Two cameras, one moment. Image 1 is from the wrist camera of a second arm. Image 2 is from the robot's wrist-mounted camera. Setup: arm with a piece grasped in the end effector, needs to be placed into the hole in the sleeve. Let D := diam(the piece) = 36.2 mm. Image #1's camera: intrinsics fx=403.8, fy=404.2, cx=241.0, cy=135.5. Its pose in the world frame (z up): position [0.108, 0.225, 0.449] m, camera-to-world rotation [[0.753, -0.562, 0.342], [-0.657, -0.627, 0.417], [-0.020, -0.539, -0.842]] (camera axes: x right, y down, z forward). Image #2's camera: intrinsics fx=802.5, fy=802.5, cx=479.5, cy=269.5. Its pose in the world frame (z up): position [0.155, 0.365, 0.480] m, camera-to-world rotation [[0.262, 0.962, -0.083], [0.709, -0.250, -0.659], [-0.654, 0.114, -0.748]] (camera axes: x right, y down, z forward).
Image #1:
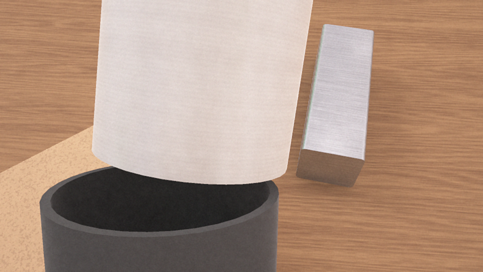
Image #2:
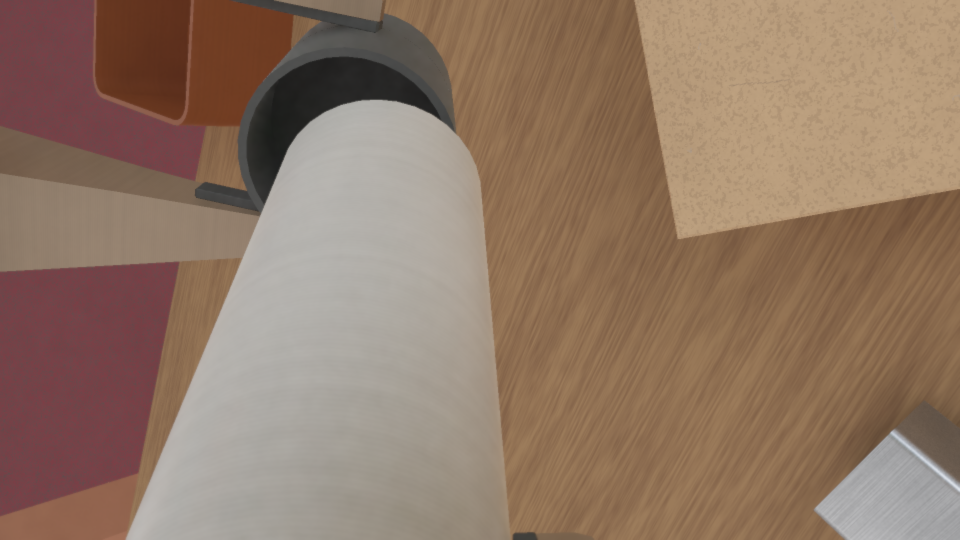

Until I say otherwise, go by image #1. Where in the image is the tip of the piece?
(192, 154)
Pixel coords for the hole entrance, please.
(165, 188)
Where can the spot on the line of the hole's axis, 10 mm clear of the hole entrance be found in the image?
(164, 132)
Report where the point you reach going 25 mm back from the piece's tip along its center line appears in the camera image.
(207, 19)
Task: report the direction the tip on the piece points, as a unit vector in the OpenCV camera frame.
[-0.13, 0.98, 0.17]
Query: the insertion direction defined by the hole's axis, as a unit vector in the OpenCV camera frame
[-0.02, 0.98, 0.19]
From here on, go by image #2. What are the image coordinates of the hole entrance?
(349, 159)
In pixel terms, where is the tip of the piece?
(381, 196)
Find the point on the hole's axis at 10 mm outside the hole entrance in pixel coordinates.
(343, 176)
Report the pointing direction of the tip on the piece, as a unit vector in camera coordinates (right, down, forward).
[-0.04, -0.53, 0.85]
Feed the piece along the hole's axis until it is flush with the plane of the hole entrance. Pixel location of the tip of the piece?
(382, 187)
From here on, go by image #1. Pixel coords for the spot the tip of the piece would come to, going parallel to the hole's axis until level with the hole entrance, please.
(192, 176)
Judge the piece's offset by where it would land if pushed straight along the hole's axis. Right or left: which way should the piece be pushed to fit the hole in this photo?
It should be pushed to the left.
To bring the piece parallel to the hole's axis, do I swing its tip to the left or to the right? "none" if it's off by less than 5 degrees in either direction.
right
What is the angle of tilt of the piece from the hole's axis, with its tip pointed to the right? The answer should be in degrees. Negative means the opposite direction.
-7
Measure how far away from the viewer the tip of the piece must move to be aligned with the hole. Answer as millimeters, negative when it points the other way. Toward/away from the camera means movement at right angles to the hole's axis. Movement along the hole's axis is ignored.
-6.3
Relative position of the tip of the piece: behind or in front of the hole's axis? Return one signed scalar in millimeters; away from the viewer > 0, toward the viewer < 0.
6.3
